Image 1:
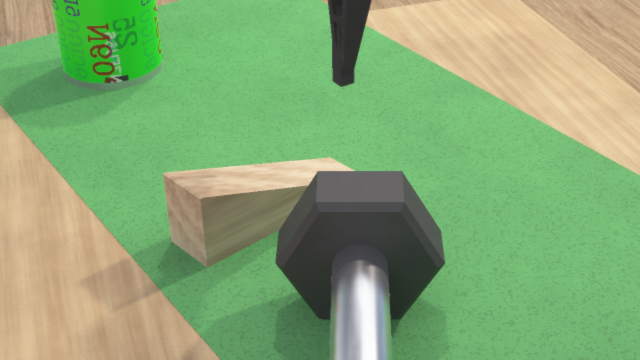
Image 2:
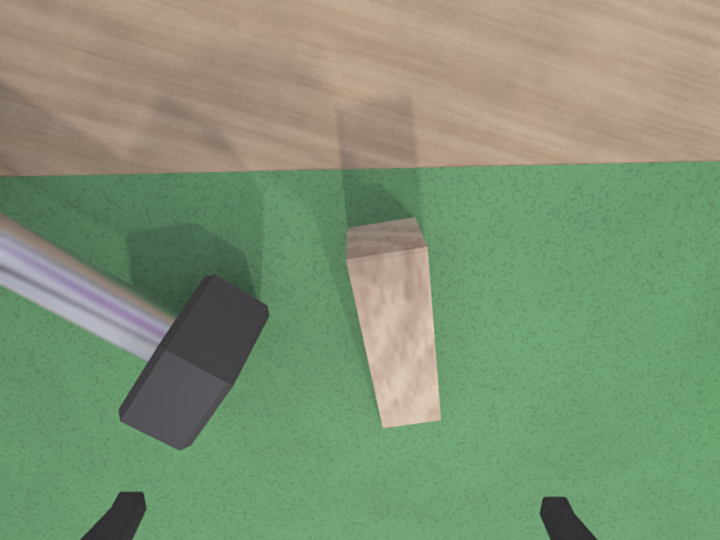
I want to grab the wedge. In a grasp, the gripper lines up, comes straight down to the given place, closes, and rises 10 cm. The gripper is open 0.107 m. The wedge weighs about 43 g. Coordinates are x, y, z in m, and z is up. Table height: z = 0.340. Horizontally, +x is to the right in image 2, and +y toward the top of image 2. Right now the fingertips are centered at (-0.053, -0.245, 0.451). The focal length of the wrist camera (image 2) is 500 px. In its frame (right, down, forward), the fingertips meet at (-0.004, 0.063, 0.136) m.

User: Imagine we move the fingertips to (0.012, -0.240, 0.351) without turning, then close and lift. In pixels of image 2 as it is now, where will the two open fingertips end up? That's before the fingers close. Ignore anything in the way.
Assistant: (373, 314) and (607, 318)

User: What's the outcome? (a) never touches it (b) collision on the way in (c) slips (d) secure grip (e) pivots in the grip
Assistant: b

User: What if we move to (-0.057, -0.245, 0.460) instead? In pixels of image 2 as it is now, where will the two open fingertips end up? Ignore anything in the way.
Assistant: (114, 526) and (532, 531)

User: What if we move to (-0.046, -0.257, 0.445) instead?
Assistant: (185, 513) and (551, 517)

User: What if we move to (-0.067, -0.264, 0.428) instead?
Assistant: (137, 485) and (463, 489)

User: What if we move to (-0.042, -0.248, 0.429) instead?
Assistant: (209, 451) and (548, 455)

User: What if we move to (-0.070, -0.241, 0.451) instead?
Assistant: (76, 487) and (476, 492)

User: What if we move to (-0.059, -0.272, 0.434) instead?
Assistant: (159, 519) and (490, 523)
